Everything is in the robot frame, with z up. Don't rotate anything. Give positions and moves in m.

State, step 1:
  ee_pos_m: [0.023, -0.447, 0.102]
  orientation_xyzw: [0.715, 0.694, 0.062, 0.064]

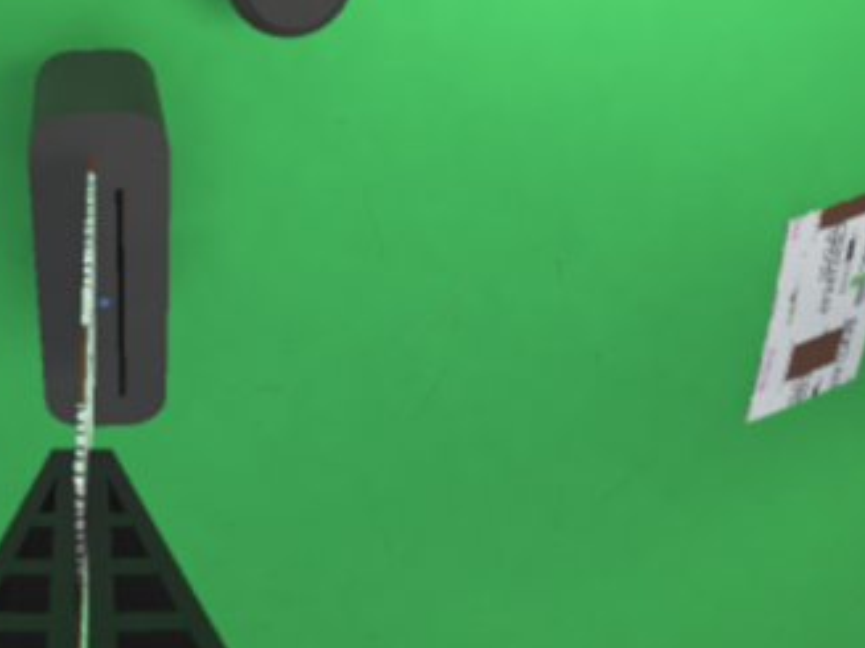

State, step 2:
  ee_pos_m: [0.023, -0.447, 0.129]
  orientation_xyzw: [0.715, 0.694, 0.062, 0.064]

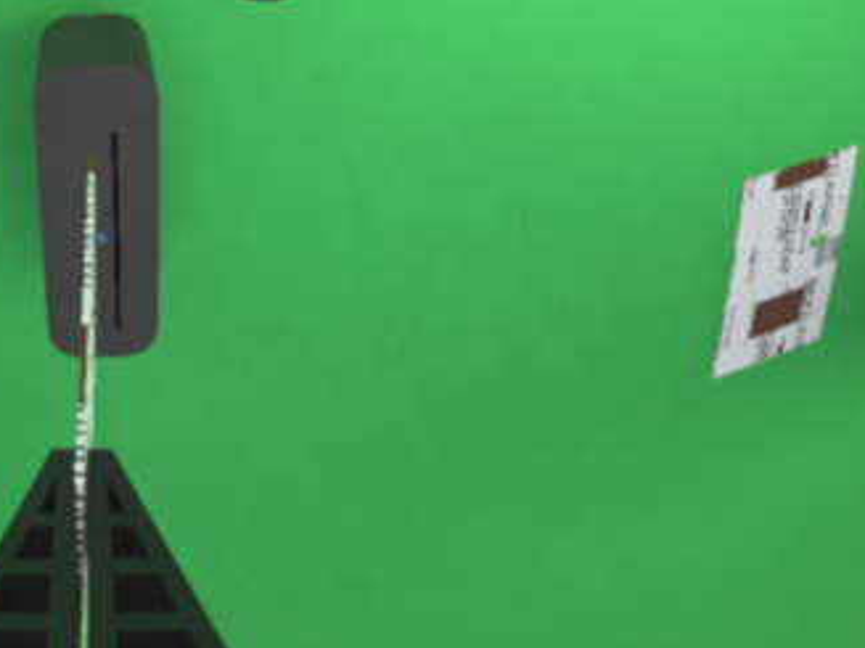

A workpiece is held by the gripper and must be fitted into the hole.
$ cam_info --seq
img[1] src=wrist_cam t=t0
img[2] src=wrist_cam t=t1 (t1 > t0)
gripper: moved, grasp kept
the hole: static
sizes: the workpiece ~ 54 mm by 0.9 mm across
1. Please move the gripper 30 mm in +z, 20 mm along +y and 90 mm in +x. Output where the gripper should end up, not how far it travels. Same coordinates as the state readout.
[0.113, -0.427, 0.159]
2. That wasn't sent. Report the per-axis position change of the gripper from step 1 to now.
[0.000, 0.000, 0.027]
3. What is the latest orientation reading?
[0.715, 0.694, 0.062, 0.064]
